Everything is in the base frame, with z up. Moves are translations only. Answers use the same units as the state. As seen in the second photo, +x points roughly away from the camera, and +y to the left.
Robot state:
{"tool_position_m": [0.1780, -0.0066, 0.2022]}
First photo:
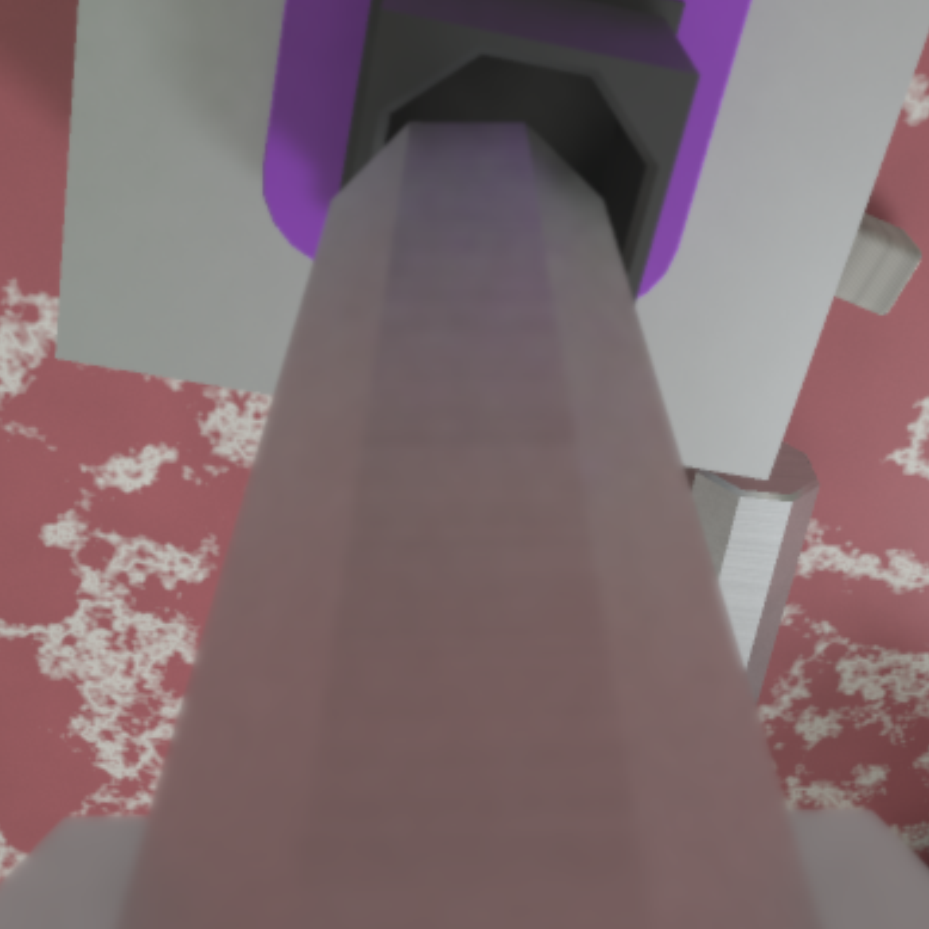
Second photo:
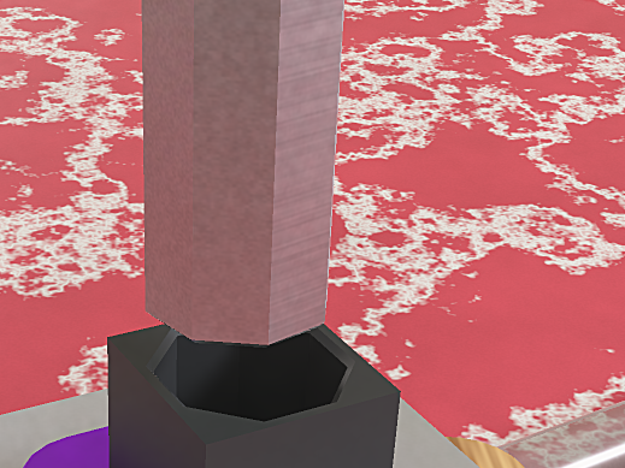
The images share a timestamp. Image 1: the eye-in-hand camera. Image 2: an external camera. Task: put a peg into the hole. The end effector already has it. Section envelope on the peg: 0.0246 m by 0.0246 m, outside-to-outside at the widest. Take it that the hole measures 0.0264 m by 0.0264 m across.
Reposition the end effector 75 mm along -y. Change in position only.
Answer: [0.0000, -0.0750, 0.0000]
